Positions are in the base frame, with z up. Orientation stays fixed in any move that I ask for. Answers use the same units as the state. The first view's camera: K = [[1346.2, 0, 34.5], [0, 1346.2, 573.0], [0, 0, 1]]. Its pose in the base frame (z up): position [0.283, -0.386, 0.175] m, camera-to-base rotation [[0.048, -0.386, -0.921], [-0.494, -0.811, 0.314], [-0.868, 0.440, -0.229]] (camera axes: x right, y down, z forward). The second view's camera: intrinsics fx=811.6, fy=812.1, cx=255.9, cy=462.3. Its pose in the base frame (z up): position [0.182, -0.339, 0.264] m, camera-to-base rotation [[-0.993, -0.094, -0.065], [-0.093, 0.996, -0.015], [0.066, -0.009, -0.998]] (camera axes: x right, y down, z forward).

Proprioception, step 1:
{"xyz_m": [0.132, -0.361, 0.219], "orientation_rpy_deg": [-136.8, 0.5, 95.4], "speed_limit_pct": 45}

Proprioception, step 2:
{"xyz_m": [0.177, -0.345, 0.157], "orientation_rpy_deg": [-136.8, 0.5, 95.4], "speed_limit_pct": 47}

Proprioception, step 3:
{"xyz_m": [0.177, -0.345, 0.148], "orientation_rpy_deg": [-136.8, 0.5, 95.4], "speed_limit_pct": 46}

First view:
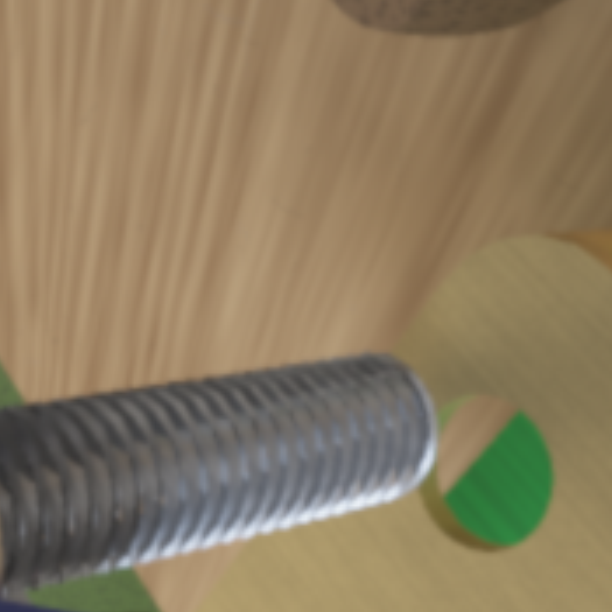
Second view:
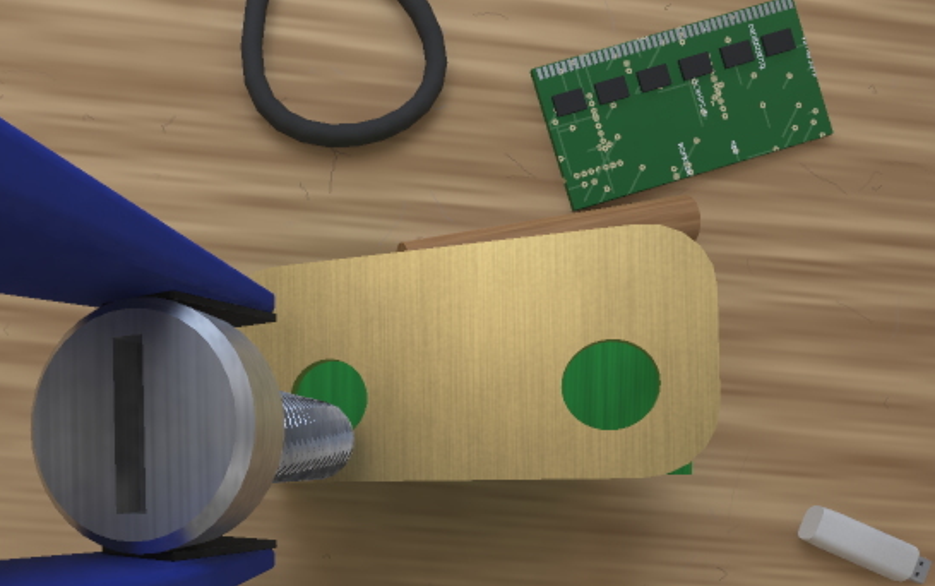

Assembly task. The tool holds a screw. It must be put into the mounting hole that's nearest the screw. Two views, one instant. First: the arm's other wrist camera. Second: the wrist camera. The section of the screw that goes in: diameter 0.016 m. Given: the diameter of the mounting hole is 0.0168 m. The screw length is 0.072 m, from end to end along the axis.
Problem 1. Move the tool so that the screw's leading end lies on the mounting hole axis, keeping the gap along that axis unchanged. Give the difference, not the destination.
[0.001, -0.009, 0.000]
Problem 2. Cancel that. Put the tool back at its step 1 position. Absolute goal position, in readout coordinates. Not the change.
[0.132, -0.361, 0.219]
